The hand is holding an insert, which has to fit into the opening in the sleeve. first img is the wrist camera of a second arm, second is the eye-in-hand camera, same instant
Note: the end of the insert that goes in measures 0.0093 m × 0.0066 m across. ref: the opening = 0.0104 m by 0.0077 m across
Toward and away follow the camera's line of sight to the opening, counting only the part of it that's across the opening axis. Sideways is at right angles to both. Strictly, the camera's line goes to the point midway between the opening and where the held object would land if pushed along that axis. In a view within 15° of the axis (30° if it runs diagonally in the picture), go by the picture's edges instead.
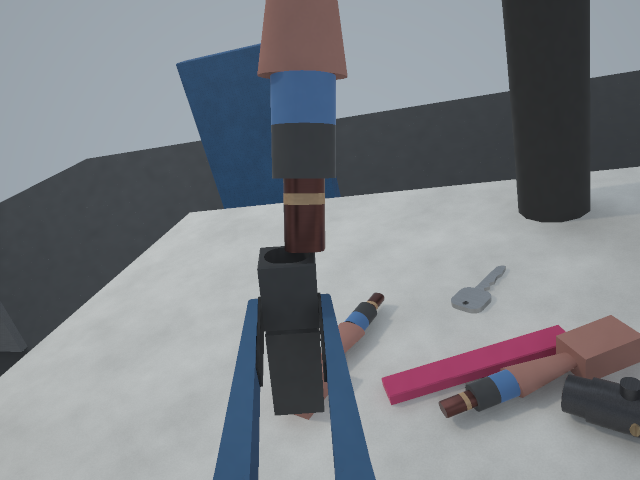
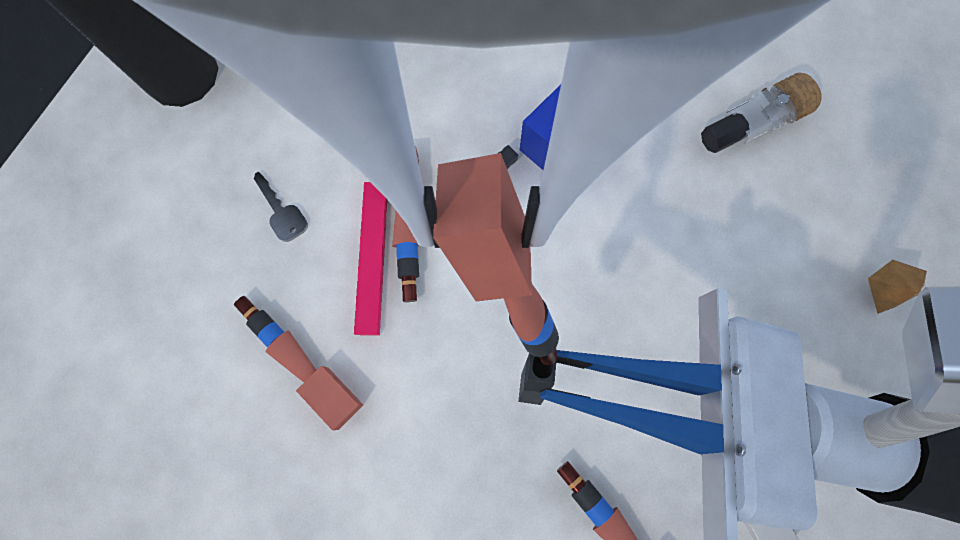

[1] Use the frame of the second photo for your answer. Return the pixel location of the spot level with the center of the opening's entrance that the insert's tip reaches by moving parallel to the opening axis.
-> (548, 355)

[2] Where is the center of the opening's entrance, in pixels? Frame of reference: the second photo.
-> (542, 365)

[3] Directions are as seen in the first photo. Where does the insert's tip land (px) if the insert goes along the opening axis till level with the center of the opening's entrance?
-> (305, 257)

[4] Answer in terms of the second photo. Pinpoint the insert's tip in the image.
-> (548, 353)

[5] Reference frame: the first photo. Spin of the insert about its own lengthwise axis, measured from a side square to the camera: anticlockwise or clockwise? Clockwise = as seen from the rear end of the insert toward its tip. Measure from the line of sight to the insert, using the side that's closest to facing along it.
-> anticlockwise

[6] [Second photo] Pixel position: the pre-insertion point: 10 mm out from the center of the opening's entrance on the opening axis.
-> (546, 358)

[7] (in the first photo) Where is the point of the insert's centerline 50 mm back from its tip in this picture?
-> (302, 16)

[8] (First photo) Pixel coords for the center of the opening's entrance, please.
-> (286, 255)

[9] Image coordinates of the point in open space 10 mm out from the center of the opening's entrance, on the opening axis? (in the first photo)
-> (283, 215)

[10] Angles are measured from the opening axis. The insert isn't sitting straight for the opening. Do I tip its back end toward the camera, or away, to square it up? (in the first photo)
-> Toward

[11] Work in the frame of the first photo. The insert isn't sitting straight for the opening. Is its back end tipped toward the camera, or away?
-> Away

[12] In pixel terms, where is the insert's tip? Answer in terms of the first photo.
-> (304, 250)

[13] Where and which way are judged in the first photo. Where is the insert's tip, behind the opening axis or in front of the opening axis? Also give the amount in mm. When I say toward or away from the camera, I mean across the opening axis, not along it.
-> in front, 1.8 mm

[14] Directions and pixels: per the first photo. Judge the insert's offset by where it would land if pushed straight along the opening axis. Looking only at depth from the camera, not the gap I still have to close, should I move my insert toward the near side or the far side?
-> Toward the far side.

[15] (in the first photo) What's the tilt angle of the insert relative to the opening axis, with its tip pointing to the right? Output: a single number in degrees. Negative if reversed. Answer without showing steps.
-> -4

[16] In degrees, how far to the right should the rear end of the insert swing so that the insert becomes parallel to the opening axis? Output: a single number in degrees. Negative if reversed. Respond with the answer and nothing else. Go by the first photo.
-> -4

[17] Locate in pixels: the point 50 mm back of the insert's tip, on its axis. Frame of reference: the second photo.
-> (520, 297)

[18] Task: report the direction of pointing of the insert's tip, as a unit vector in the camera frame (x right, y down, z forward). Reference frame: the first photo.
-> [0.01, 0.99, 0.14]

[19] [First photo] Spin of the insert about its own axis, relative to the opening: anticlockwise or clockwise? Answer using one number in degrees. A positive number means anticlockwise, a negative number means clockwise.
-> 8
